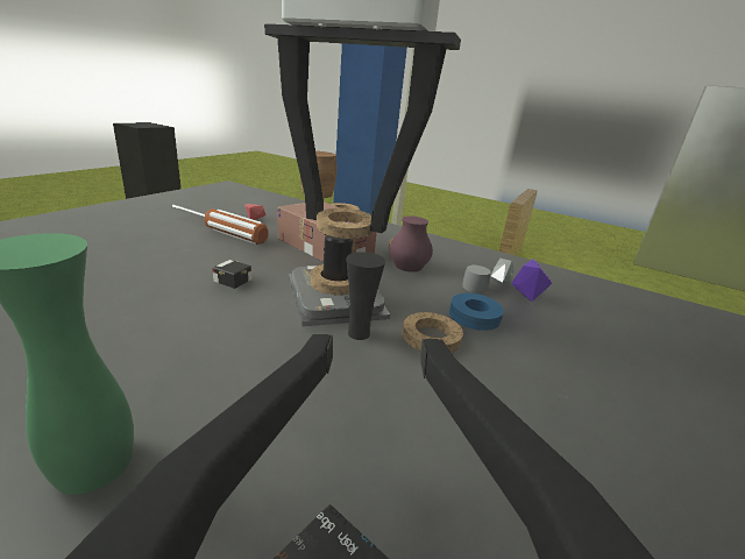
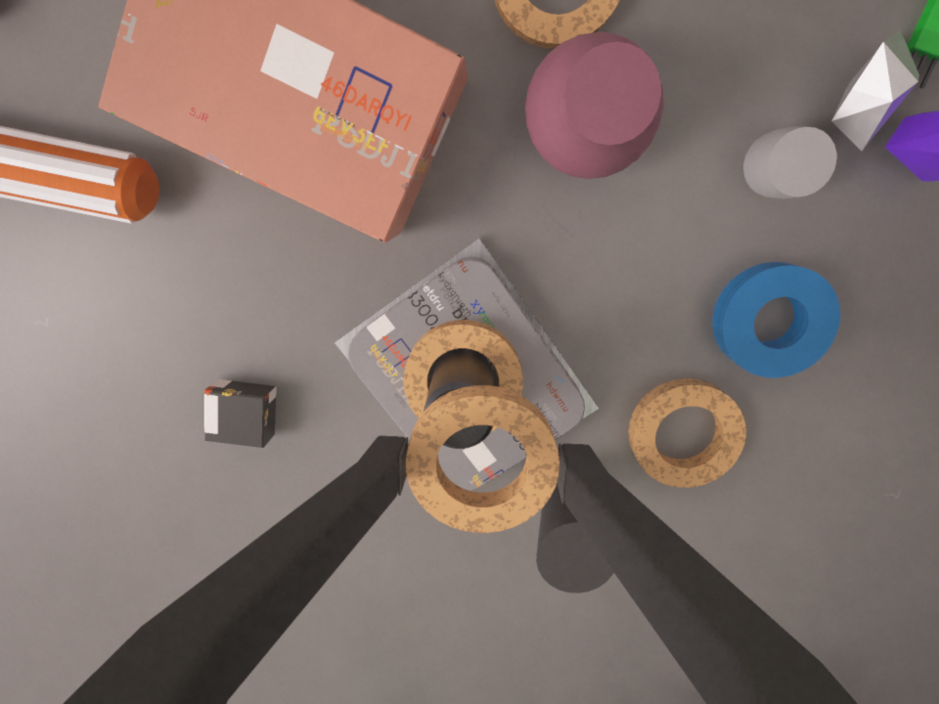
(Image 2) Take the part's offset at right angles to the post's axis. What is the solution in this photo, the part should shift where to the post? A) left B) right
A

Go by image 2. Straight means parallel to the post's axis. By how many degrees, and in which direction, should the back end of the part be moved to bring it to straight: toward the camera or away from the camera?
2°, toward the camera

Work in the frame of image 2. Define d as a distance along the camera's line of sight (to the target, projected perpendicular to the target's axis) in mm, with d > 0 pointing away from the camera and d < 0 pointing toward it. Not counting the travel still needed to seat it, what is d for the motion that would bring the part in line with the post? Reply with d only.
-6

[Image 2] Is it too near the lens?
No
